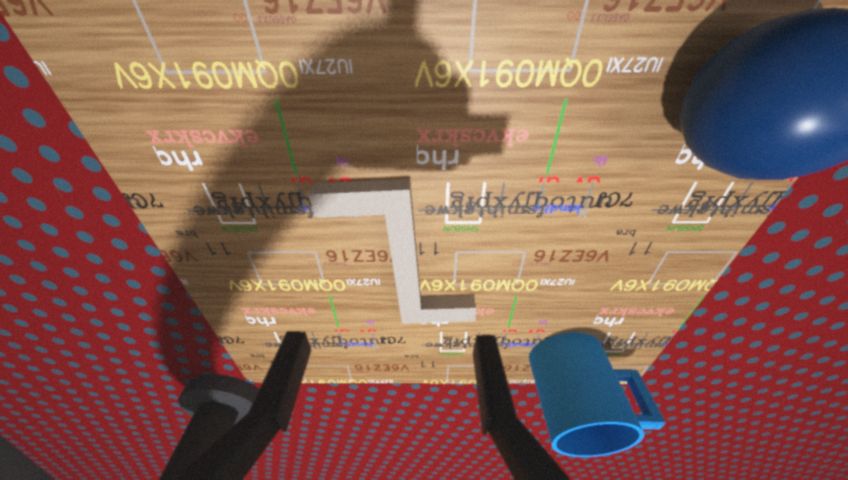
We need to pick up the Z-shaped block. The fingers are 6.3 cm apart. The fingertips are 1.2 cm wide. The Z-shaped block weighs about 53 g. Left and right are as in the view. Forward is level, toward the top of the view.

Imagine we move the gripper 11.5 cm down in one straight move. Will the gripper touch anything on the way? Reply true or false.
true

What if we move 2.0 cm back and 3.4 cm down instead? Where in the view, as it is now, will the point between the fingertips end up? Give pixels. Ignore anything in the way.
(399, 306)

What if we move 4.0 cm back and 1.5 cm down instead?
(399, 362)

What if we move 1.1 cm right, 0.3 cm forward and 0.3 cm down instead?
(421, 329)

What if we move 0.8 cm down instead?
(393, 324)

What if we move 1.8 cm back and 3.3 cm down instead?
(399, 306)

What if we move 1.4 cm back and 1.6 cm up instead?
(391, 403)

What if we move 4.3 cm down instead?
(399, 265)

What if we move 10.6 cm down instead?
(405, 197)
